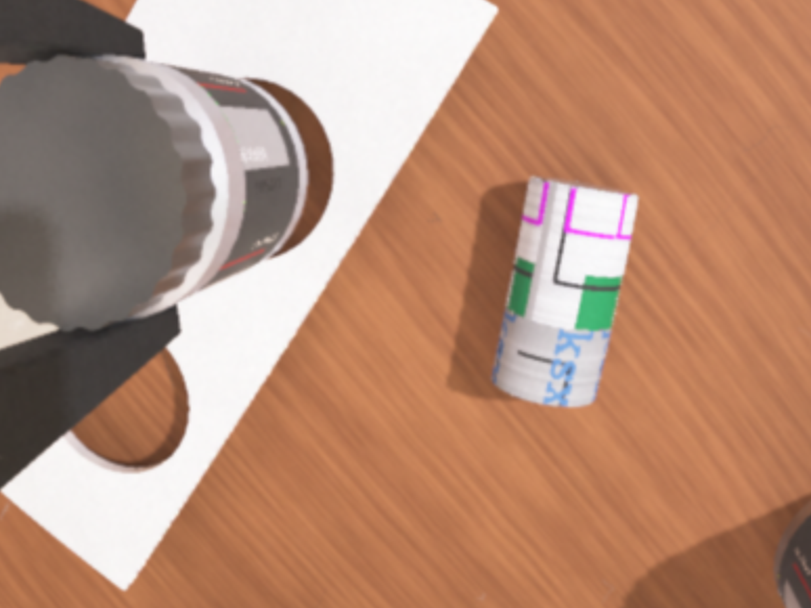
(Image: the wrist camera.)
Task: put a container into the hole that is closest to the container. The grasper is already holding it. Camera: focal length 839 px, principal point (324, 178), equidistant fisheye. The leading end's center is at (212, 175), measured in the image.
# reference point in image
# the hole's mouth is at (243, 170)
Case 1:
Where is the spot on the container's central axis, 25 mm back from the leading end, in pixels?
(165, 181)
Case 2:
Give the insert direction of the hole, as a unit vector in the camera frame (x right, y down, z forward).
[0.24, -0.05, 0.97]
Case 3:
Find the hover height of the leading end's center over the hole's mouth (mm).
21.2 mm
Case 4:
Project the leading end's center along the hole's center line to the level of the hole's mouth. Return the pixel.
(243, 171)
